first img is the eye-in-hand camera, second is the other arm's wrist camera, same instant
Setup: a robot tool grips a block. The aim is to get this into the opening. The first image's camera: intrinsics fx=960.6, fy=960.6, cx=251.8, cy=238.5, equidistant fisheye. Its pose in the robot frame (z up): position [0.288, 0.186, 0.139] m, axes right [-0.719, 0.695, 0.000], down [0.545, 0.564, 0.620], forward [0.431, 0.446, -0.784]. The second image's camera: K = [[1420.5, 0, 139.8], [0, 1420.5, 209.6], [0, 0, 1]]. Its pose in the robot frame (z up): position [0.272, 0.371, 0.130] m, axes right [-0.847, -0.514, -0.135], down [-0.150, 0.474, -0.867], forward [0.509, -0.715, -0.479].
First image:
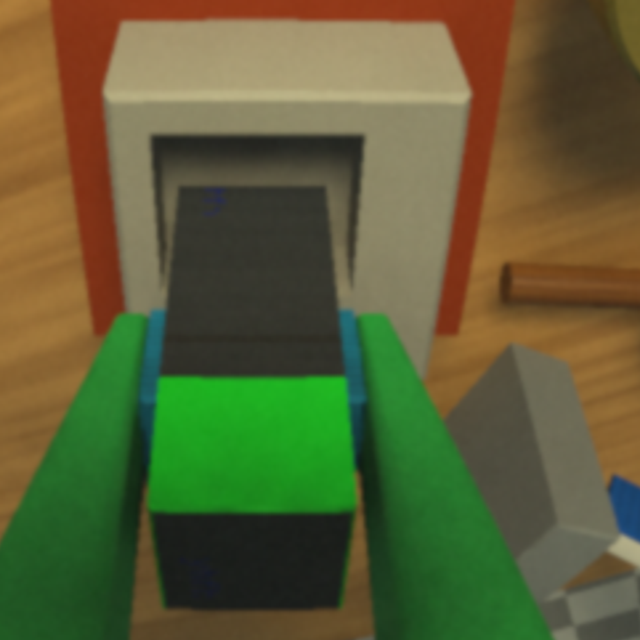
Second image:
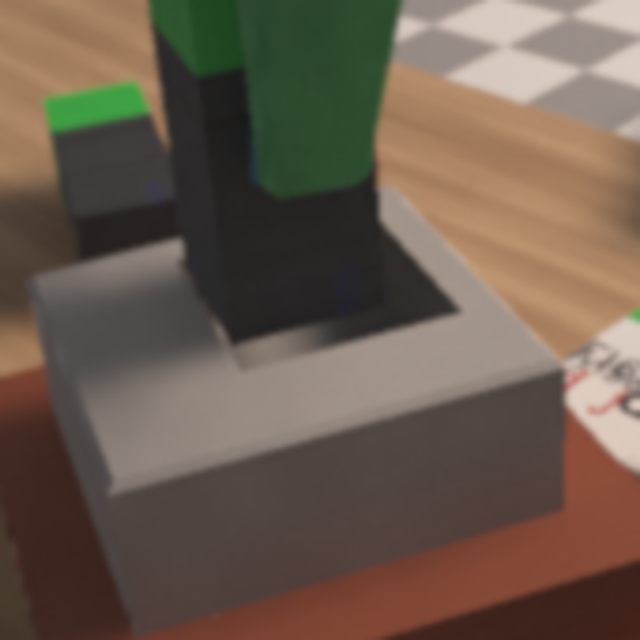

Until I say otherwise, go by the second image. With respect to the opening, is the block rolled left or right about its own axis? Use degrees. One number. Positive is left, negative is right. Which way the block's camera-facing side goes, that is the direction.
0.0

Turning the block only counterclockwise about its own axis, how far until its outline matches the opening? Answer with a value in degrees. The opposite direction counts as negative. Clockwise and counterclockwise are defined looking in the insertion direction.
0.0

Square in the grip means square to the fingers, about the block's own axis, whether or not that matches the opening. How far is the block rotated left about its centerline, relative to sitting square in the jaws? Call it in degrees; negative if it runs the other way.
0.0

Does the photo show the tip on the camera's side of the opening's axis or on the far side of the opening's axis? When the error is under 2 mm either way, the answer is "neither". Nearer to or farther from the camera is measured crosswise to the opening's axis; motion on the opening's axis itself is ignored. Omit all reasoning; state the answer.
neither

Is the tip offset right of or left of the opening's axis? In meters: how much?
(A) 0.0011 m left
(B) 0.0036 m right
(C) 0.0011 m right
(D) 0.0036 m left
D

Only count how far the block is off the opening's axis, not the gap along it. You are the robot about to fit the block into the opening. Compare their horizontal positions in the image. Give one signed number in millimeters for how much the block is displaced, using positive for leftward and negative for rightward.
+3.6 mm
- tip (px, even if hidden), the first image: [252, 241]
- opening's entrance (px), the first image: [257, 219]
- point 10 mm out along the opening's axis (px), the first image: [257, 268]
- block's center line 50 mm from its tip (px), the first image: [252, 562]
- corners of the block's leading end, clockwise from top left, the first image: [182, 186], [322, 186], [316, 291], [187, 291]
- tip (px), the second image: [282, 288]
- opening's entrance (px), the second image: [311, 284]
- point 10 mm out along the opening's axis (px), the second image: [304, 212]
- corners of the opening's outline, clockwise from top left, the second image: [175, 259], [371, 209], [463, 312], [241, 372]
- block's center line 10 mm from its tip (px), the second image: [274, 216]
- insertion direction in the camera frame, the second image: [0.13, 0.87, 0.48]
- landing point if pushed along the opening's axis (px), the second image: [282, 289]
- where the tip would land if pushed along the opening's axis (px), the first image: [252, 240]
